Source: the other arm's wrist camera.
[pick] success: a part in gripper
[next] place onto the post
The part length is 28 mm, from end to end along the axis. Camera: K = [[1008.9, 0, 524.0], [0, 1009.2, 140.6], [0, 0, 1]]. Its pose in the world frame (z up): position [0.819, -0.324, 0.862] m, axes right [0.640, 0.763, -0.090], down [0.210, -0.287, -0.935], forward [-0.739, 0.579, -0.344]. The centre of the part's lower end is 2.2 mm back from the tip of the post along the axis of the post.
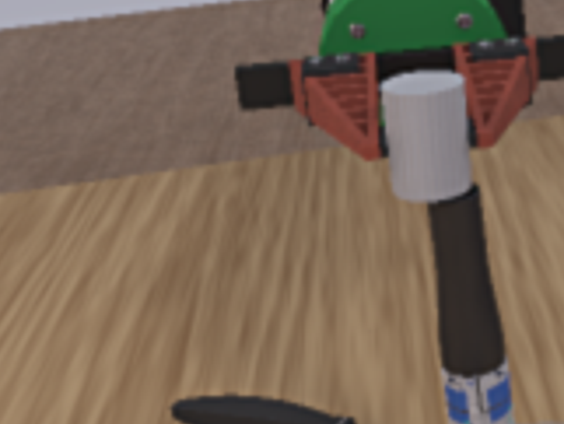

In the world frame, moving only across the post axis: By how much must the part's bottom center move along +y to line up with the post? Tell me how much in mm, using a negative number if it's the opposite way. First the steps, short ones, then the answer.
Move right ≈ 5.2 mm, along [0.54, 0.84, 0.00]
Move farther from the camera ≈ 0.3 mm, along [-0.84, 0.54, 0.00]
y: 5.2 × 0.84 + 0.3 × 0.54 = 4.5 mm
Final answer: 4.5

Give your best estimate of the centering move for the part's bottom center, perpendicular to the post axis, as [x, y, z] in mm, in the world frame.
[2.6, 4.5, 0.0]

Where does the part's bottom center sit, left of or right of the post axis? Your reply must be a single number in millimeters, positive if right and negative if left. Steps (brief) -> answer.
Bottom at (432, 185), post at (452, 190)
Gap along the axis ≈ 2.2 mm
Pushed straight on, it lands at (433, 193)
Its miss has a component of 19.7 px left
Scale that way ≈ 3.78 px/mm
Offset = 19.7 / 3.78 = 5.2 mm
Final answer: -5.2

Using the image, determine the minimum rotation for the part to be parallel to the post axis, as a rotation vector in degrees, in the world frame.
[2, -1, 0]
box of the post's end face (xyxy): [425, 179, 480, 201]
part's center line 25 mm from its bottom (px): (423, 95)
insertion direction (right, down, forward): [0.09, 0.93, 0.34]
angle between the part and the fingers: 90°
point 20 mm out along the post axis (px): (443, 119)
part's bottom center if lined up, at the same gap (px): (451, 182)
